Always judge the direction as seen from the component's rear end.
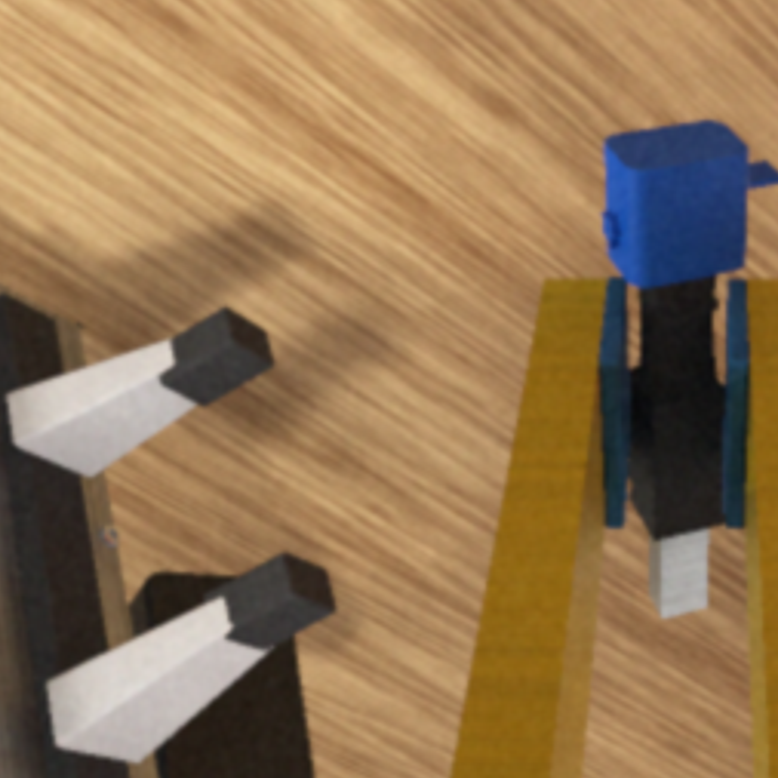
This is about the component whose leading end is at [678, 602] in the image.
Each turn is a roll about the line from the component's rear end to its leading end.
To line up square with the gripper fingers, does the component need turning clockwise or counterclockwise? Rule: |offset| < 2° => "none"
Clockwise
